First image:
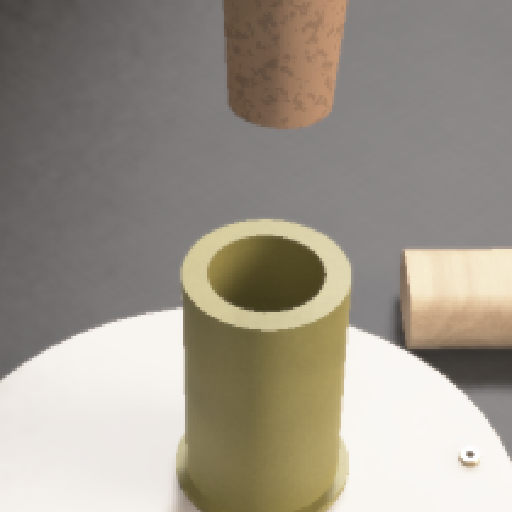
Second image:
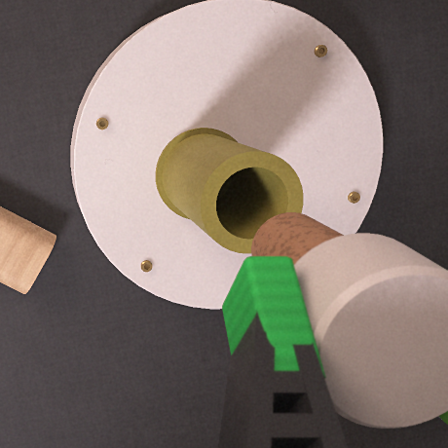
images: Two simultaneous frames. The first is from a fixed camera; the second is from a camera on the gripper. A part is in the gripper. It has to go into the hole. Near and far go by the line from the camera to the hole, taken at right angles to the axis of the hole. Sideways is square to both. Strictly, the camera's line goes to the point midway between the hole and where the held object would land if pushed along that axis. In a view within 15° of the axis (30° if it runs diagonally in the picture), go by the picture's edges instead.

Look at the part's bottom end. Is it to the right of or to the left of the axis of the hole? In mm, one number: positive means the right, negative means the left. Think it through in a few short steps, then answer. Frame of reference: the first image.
Tip at (280, 101), hole at (266, 273)
Gap along the axis ≈ 30.5 mm
Pushed straight in, it lands at (275, 256)
Its miss has a component of 8.8 px to the right
Scale that way ≈ 5.96 px/mm
Offset = 8.8 / 5.96 = 1.5 mm
=> 1.5

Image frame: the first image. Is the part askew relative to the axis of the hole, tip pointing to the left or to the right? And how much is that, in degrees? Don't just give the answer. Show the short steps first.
Tip at (280, 101)
10 mm back along its center line: (283, 42)
If it were straight, that would be at (281, 44)
The difference has a component of 1.3 px to the right
At about 6.62 px/mm, that's 1.3 / 6.62 = 0.2 mm
Its rear end leans asin(0.2 / 10) = 1° that way, so its tip points to the left
=> Left, 1°

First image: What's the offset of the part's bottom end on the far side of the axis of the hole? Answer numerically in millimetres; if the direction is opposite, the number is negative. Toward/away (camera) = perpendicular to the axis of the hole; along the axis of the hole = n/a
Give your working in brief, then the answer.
The first image: tip at (280, 101), hole at (266, 273)
The second image: tip at (288, 247), hole at (252, 203)
Let g be the gap along the axis, d the offset away from the first image's camera, and s the offset to the right in the first image
s ≈ 1.5 mm
In the first image it looks 26.3 mm out along the axis: 0.77 g + 0.64 d = 26.3
In the second image it looks 4.4 mm across the axis (down is positive): 1.0 d - 0.03 s = 4.4
Solving: g = 30.5 mm, d = 4.4 mm
=> 4.4

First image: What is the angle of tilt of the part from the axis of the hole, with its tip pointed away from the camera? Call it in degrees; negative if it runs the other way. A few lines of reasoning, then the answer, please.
Tip at (280, 101)
10 mm back along its center line: (283, 42)
If it were straight, that would be at (281, 44)
The difference has a component of 2.9 px further from the camera
At about 3.71 px/mm, that's 2.9 / 3.71 = 0.8 mm
Its rear end leans asin(0.8 / 10) = 5° that way, so its tip points nearer to the camera
=> -5

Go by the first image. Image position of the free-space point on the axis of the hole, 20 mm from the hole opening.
(268, 174)

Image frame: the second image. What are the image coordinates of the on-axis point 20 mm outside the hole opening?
(284, 222)

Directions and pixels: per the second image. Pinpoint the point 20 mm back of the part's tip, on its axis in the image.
(329, 284)

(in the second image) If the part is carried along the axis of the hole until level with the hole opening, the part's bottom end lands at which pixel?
(238, 214)

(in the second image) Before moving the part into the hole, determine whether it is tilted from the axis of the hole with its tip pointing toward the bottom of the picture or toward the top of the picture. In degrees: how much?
Up, 4°

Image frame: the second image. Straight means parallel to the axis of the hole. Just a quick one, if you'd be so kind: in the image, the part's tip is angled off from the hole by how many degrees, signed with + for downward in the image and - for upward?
-4°
